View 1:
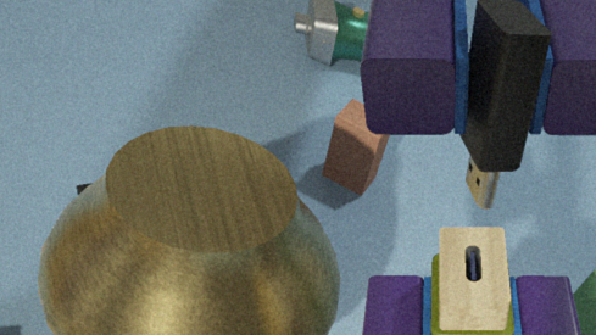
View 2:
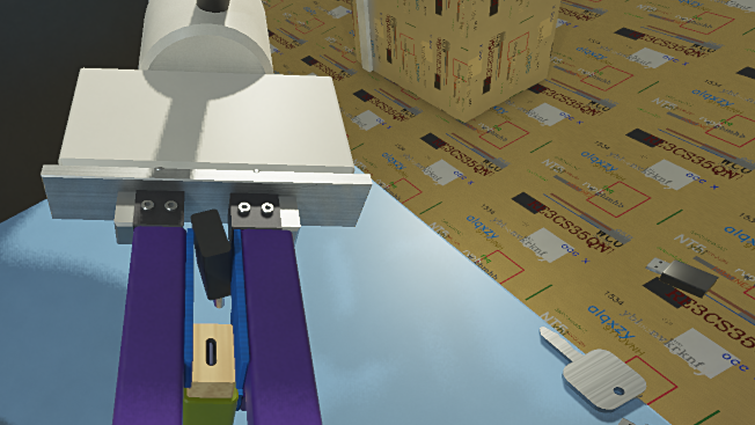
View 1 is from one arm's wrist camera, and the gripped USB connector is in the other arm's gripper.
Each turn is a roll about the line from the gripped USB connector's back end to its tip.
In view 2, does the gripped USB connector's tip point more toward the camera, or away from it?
away
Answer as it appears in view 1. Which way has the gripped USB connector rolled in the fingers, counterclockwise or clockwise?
counterclockwise
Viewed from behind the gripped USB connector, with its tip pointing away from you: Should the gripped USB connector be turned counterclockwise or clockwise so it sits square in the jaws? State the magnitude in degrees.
clockwise, 14 degrees
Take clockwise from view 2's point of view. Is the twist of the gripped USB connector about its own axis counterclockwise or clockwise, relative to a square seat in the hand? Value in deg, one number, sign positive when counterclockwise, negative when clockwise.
14
